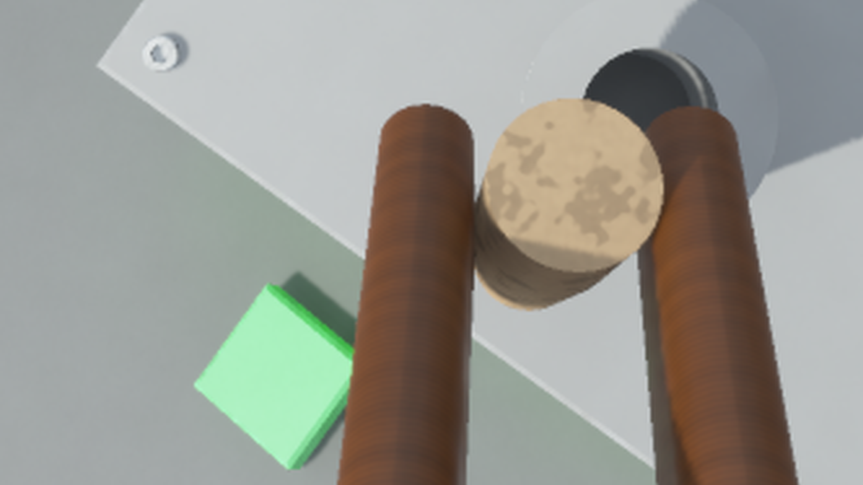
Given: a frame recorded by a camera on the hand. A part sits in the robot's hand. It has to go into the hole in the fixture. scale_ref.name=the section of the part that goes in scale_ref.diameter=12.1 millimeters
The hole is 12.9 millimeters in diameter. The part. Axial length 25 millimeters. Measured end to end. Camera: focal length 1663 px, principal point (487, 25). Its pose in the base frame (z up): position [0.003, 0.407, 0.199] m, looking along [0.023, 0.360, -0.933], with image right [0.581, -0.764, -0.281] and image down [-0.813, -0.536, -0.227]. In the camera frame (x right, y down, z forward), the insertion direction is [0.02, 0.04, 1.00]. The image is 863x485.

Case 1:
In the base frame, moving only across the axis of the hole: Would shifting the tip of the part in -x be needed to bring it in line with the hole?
no
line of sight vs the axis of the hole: 5°
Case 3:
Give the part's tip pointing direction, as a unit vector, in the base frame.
[-0.32, 0.25, -0.92]
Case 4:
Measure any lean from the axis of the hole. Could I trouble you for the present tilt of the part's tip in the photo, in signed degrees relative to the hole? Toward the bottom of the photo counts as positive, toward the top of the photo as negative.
+17°
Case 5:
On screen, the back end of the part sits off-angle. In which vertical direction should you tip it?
Down
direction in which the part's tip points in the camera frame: [-0.11, 0.33, 0.94]
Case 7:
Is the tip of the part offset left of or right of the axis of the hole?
left
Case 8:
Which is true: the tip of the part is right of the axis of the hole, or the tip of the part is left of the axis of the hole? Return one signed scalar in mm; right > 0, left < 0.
-11
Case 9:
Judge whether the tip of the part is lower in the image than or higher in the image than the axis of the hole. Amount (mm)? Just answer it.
lower, 12 mm
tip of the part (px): (527, 255)
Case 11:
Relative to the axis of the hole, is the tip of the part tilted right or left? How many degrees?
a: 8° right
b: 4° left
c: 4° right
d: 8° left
d
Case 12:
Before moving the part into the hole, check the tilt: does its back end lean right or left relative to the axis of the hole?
right
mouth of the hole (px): (649, 117)
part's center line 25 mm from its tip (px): (575, 183)
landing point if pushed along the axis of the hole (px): (526, 243)
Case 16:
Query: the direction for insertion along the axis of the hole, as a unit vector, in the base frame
[0.00, 0.32, -0.95]
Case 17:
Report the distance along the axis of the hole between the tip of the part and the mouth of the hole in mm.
Can't tell exactly when looking along the axis: roughly 1 to 18 mm. A side view would help.
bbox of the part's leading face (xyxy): [472, 201, 582, 310]
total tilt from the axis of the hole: 19°
